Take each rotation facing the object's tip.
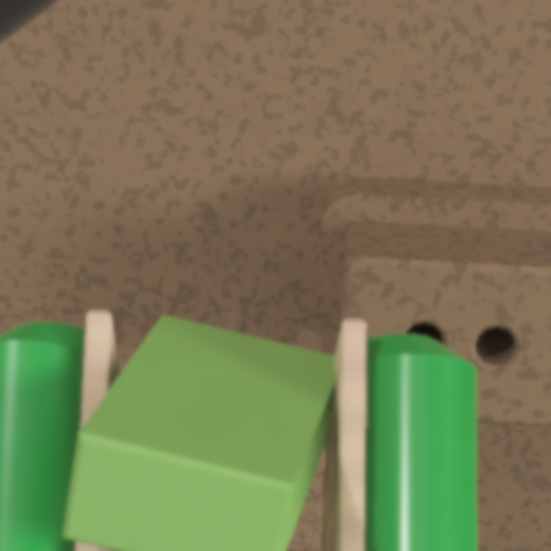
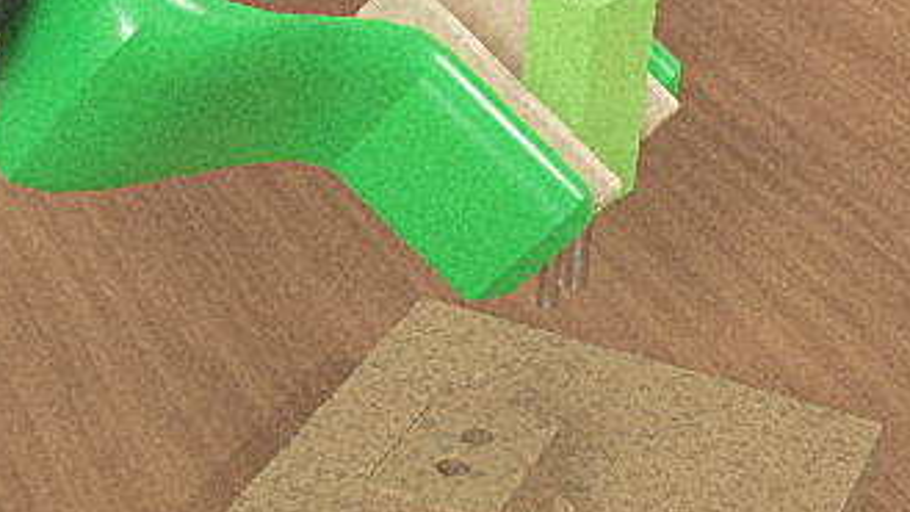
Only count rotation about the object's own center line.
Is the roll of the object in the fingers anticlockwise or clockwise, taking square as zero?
Anticlockwise
